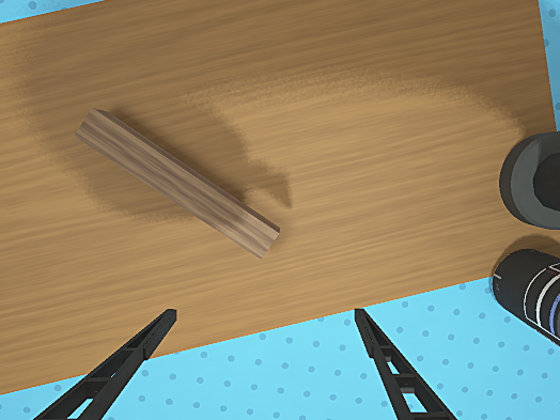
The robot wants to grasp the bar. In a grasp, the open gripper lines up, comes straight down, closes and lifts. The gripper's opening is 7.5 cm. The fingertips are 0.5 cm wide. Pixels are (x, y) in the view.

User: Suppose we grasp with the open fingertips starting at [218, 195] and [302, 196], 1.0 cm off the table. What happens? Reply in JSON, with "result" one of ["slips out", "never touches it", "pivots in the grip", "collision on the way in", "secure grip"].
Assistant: {"result": "collision on the way in"}
